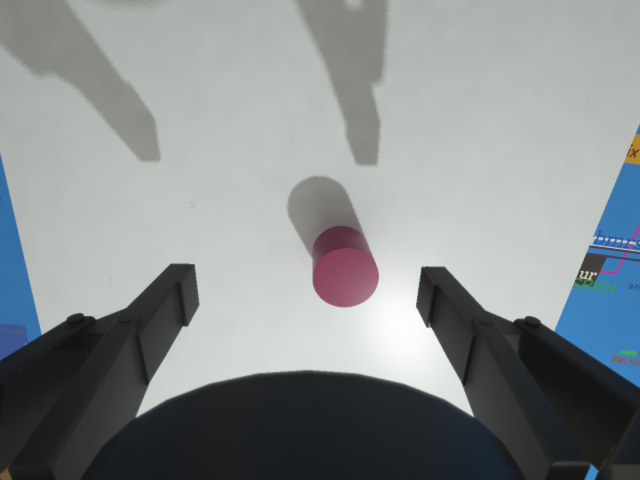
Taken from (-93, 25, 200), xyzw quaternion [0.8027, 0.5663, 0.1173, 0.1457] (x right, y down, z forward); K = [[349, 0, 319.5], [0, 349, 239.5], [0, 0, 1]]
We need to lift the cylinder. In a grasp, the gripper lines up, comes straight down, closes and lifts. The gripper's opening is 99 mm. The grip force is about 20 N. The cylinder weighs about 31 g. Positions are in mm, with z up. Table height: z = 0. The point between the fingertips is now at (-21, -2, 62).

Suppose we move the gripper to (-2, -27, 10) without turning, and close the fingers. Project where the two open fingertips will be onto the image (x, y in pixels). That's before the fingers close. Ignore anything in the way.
(200, 282) and (361, 284)

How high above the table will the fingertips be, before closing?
10 mm

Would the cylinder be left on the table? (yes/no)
yes
